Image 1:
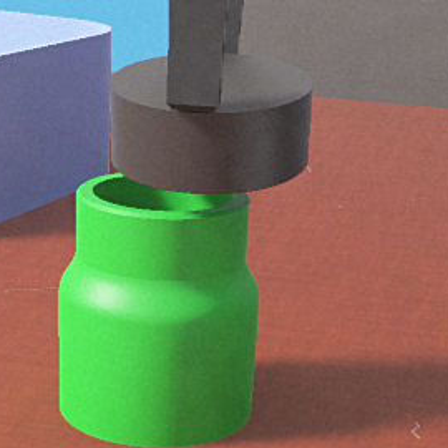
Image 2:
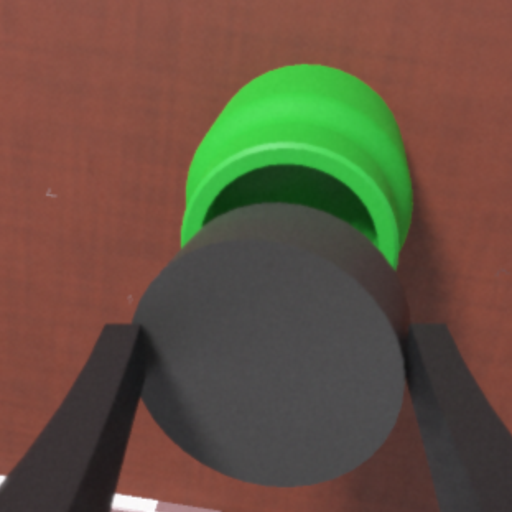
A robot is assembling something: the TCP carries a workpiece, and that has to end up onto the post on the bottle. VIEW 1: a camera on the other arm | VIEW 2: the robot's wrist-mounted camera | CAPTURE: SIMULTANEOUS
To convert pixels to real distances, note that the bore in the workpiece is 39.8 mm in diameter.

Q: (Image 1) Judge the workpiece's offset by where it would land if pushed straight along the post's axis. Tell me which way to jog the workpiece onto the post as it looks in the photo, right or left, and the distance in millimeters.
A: Left, 9.9 millimeters
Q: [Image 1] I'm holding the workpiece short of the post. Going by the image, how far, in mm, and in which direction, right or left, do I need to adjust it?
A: 9.9 mm, left
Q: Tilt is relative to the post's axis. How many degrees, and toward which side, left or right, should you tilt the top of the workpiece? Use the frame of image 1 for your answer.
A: 2 degrees, right
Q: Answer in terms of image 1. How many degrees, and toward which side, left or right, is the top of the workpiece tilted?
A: 2 degrees, left
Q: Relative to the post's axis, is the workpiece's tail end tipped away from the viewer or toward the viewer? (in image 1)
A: toward
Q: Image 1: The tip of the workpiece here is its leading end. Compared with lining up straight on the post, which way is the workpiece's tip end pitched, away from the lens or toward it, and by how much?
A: Away from the lens, 7°
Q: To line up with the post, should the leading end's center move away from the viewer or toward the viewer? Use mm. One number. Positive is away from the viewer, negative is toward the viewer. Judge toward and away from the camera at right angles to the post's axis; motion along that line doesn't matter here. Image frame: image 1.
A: +0.9
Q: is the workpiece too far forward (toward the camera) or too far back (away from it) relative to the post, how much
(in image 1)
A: too far forward, 0.9 mm
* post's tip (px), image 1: (163, 191)
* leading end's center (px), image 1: (209, 158)
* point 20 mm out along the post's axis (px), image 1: (166, 99)
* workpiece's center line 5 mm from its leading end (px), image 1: (209, 136)
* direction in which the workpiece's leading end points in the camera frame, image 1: [0.00, 0.82, 0.57]
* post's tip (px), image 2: (288, 249)
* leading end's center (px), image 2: (284, 321)
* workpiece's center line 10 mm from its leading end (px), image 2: (271, 349)
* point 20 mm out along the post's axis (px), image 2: (277, 302)
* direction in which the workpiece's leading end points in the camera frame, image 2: [0.22, -0.36, 0.91]
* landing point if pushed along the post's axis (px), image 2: (288, 299)
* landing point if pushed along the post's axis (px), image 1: (207, 194)
